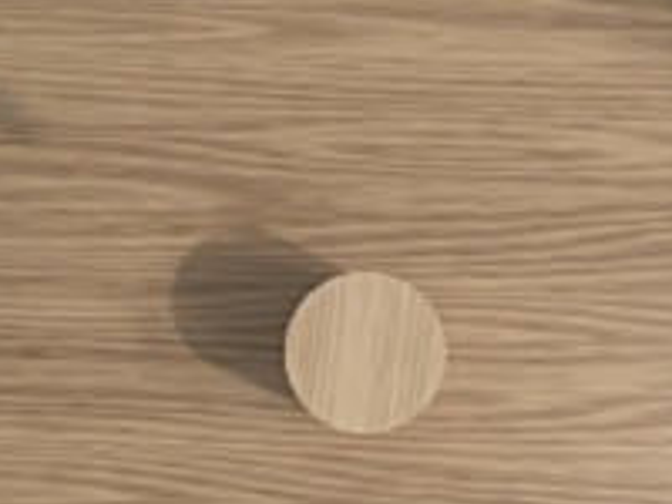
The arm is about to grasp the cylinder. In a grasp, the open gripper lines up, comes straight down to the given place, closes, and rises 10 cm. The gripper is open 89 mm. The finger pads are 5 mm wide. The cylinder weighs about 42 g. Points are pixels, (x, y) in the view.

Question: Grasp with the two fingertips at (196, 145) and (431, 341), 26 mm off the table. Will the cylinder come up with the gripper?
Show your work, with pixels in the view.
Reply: Way in: a finger hits the cylinder at (445, 342).
Answer: No
